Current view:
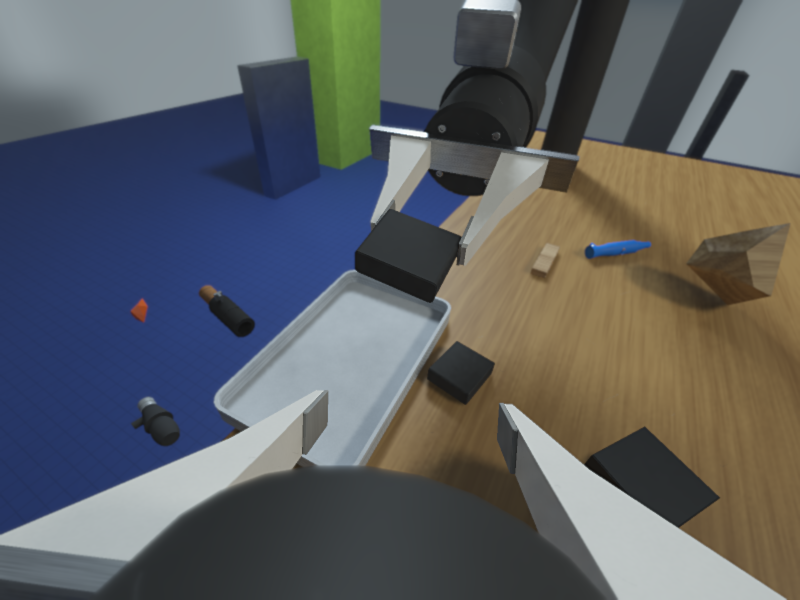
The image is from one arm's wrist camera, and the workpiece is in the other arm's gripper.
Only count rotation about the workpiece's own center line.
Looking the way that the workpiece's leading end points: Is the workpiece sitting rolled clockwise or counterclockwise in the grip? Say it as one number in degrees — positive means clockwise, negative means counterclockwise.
-8
